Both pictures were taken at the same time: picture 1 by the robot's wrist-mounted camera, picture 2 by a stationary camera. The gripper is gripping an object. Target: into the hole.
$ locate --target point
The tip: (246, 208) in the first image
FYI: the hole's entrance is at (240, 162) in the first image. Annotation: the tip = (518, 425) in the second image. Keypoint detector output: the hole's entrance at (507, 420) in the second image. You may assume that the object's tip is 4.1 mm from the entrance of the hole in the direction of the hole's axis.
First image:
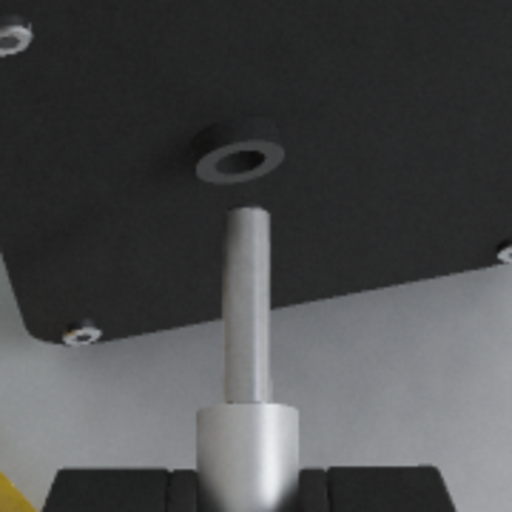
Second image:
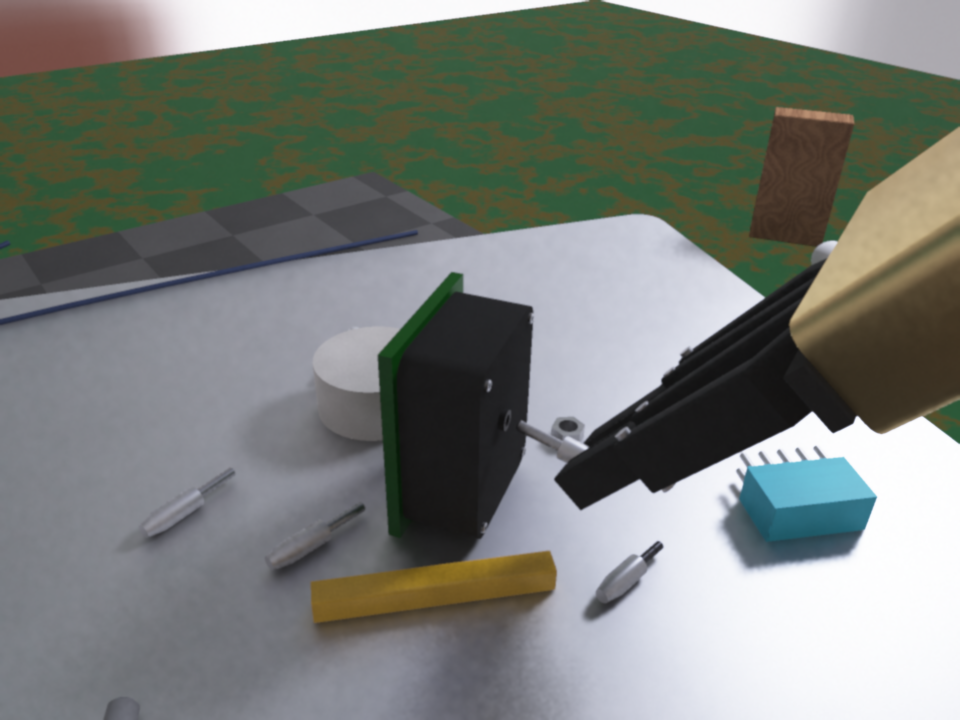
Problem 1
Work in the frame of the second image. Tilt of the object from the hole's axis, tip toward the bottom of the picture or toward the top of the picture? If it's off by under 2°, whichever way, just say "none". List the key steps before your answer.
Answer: Tip at (518, 425)
20 mm back along its center line: (567, 450)
If it were straight, that would be at (572, 438)
The difference has a component of 12.7 px toward the bottom of the picture
At about 2.89 px/mm, that's 12.7 / 2.89 = 4.4 mm
Its rear end leans asin(4.4 / 20) = 13° that way, so its tip points toward the top of the picture
Answer: up
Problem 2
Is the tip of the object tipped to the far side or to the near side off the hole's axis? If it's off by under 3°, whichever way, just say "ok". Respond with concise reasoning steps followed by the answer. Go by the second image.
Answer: Tip at (518, 425)
20 mm back along its center line: (567, 450)
If it were straight, that would be at (572, 438)
The difference has a component of 0.6 px to the near side
At about 0.46 px/mm, that's 0.6 / 0.46 = 1.3 mm
Its rear end leans asin(1.3 / 20) = 4° that way, so its tip points to the far side
Answer: far side
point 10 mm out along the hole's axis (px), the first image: (263, 266)
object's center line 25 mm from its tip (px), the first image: (248, 494)
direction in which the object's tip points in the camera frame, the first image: [-0.01, -0.97, 0.23]
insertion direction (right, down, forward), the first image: [-0.20, -0.91, 0.35]
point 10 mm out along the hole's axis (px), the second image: (534, 426)
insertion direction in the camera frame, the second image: [-0.94, -0.20, 0.28]
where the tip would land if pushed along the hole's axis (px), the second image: (507, 422)
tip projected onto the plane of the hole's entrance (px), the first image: (236, 165)
